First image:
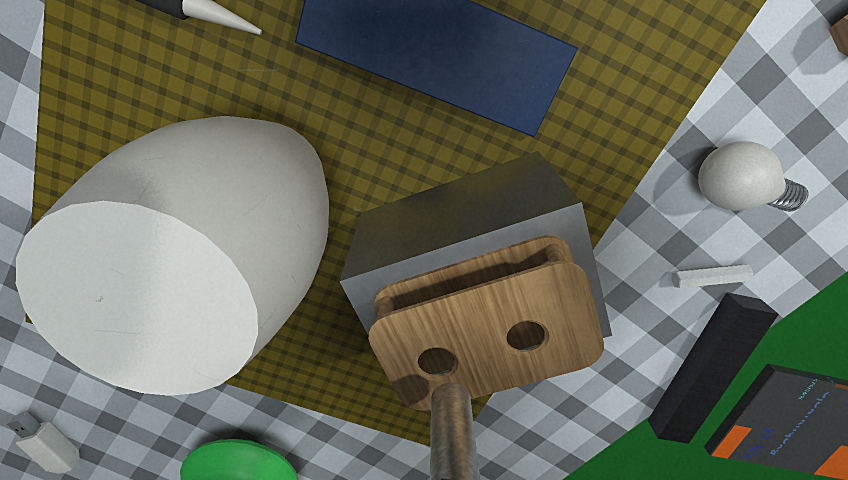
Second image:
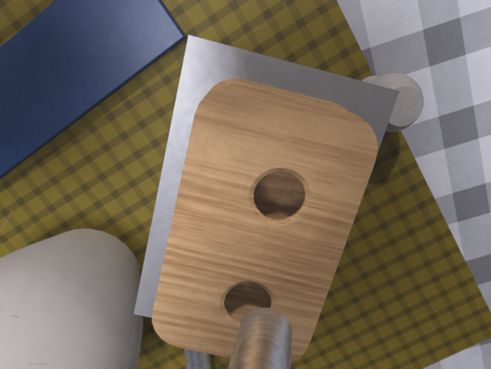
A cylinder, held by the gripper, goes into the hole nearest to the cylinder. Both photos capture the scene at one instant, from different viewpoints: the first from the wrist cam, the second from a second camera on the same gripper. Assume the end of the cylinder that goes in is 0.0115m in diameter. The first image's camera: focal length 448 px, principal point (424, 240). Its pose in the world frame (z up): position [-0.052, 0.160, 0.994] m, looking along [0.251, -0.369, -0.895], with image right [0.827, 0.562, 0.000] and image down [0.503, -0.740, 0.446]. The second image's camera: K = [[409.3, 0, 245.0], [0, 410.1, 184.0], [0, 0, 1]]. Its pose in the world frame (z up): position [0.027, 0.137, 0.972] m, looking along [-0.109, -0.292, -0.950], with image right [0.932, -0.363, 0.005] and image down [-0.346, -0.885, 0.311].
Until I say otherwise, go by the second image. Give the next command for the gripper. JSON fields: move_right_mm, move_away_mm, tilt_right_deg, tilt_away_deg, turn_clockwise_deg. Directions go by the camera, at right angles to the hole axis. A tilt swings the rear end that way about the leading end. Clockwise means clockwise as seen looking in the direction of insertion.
{"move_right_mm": -3.9, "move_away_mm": 2.0, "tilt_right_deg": 8, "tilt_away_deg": 5, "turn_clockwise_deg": 0}
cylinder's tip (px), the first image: (450, 399)
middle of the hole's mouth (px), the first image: (436, 364)
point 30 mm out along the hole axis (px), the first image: (439, 445)
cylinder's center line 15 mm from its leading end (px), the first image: (452, 435)
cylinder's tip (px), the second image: (265, 331)
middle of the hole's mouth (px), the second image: (247, 305)
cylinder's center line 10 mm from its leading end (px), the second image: (260, 361)
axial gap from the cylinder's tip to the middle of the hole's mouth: 12.8 mm
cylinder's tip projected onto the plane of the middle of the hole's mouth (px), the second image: (263, 297)
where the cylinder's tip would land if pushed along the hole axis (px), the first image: (448, 368)
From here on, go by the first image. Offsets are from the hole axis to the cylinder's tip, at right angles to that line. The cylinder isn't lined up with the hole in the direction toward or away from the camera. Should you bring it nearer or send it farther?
Nearer
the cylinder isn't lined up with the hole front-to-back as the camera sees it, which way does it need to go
forward, toward the camera
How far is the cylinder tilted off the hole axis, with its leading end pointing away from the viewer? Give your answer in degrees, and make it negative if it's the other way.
10
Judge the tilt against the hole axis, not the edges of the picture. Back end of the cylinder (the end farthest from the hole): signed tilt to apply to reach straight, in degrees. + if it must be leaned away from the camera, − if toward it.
10°
